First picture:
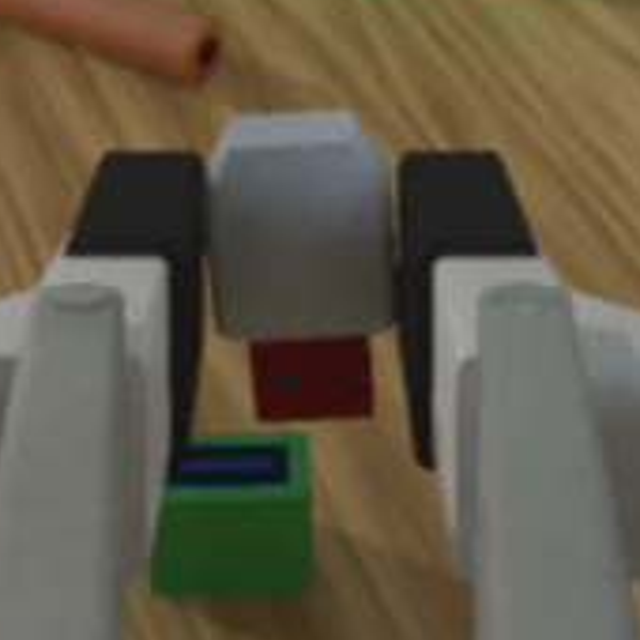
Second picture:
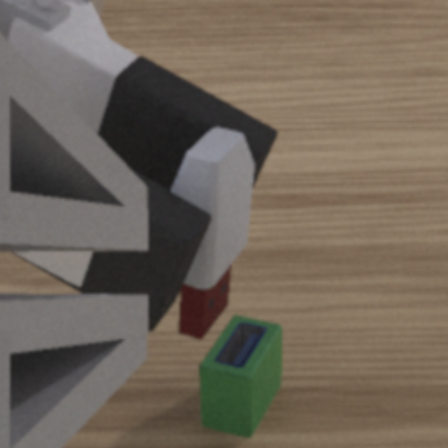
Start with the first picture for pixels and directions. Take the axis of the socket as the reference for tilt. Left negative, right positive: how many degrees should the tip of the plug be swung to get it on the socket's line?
-2°

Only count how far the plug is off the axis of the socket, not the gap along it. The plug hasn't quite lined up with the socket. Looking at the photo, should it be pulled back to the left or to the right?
It should be pulled back to the left.

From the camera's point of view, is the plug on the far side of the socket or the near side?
The near side

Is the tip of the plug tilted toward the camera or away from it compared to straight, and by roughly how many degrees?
Toward the camera, 5°

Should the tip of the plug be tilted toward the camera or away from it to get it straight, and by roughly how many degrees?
Away from the camera, 5°

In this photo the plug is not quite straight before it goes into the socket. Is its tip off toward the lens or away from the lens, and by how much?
Toward the lens, 5°
